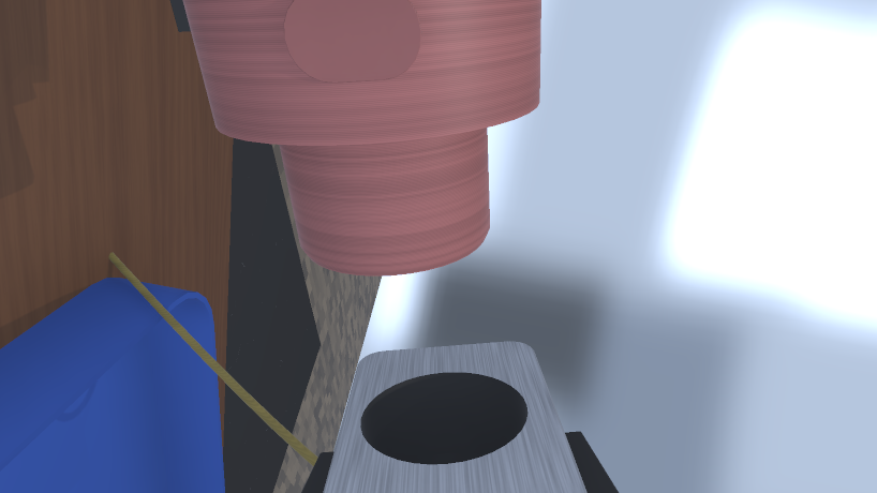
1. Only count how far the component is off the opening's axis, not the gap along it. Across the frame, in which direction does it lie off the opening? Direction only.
left

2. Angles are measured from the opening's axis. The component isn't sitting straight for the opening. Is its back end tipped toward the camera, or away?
Toward

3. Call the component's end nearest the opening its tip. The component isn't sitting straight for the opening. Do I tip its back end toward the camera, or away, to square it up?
Away
